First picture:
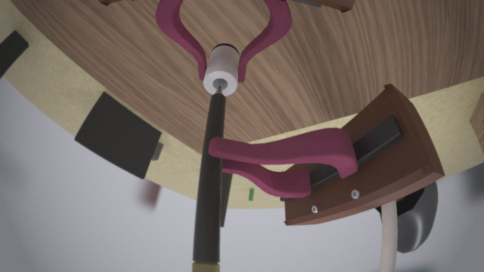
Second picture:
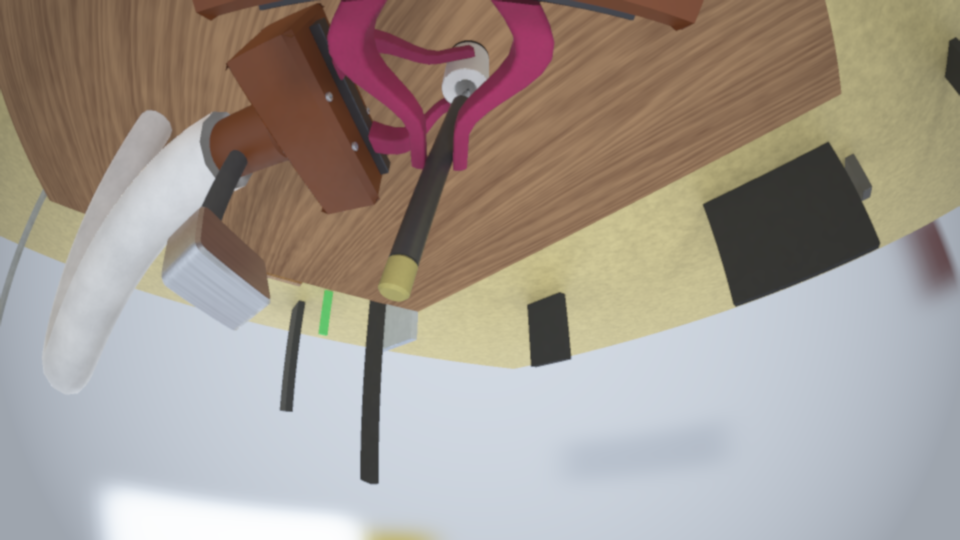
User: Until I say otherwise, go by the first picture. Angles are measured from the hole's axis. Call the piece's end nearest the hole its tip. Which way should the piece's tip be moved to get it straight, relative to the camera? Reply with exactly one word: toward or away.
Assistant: toward

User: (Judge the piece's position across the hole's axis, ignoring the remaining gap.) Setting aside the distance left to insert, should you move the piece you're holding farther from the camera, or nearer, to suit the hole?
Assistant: Nearer
